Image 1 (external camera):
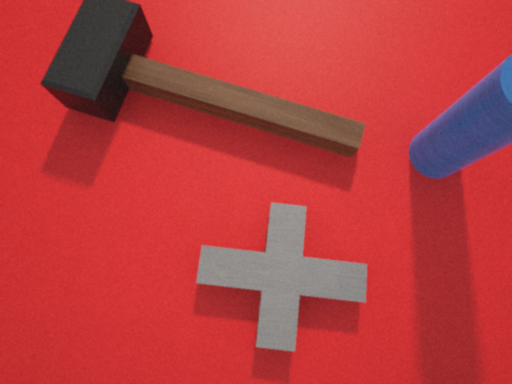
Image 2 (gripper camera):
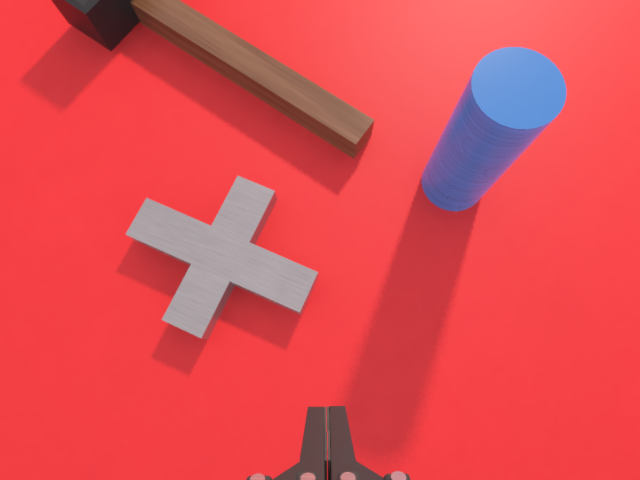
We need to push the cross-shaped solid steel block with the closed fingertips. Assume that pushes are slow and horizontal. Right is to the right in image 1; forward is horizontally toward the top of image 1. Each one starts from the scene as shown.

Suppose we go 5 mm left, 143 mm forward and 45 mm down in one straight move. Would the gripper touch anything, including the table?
No.

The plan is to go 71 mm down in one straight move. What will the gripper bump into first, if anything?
Nothing

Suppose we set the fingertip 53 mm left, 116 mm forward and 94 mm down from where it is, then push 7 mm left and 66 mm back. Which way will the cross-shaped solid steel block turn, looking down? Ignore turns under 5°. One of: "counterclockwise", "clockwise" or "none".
clockwise
